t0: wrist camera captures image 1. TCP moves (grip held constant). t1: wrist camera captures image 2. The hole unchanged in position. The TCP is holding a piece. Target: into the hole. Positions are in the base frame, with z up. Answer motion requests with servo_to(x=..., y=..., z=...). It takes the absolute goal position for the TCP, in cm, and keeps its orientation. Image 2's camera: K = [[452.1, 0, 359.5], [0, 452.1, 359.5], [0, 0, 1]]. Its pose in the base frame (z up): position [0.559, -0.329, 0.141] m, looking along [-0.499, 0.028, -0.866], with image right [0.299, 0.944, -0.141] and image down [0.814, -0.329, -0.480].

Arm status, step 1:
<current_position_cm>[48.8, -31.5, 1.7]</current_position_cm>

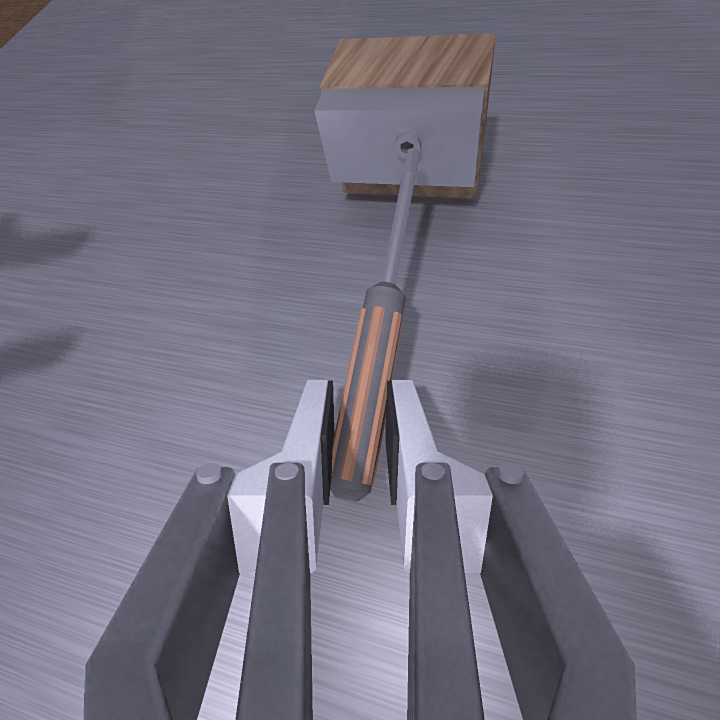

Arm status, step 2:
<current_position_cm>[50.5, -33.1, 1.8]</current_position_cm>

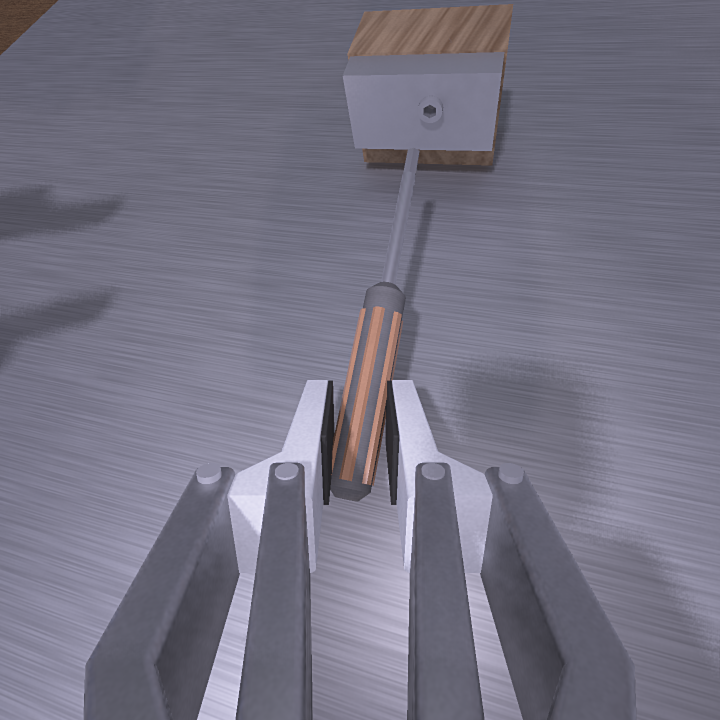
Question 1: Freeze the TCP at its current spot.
servo_to(x=50.5, y=-33.1, z=1.8)

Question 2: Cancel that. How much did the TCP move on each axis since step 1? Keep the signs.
[1.7, -1.6, 0.1]

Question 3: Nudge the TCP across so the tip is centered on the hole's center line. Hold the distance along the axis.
servo_to(x=50.6, y=-33.0, z=1.5)
